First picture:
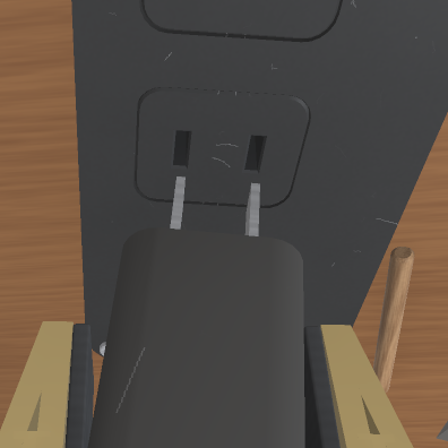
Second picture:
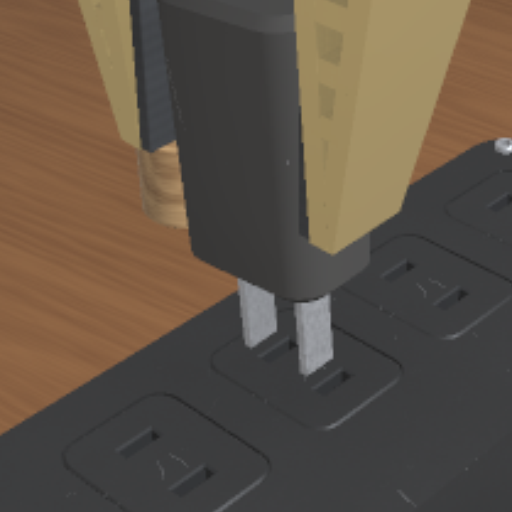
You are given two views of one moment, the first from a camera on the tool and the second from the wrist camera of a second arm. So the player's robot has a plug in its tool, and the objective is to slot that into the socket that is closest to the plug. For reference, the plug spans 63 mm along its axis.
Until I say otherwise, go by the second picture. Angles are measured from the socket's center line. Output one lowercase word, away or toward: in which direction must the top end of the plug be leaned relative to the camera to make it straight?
toward
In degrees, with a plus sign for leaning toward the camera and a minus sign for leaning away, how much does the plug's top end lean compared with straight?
-3°
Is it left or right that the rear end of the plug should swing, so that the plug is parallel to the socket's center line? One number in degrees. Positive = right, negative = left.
3
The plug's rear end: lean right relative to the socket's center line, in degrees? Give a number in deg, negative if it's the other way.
-3
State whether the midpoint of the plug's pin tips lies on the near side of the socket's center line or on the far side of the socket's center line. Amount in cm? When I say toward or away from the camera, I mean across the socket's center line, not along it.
0.32 cm to the near side
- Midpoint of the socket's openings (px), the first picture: (217, 152)
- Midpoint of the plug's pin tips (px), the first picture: (216, 193)
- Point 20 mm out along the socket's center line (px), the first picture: (218, 234)
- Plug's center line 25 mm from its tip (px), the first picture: (207, 301)
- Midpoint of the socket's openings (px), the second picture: (305, 365)
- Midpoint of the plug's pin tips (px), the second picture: (288, 352)
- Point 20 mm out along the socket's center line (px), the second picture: (303, 269)
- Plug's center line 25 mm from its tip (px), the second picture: (277, 222)
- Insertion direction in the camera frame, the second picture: [0.00, 0.78, 0.63]
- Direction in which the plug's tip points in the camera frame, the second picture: [0.05, 0.81, 0.59]
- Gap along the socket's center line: 0.54 cm
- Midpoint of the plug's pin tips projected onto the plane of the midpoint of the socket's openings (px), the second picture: (289, 377)
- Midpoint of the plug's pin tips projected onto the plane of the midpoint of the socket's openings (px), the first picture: (216, 172)
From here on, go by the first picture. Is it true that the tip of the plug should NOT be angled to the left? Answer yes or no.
no
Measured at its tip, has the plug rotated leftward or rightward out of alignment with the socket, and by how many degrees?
Rightward, 4°
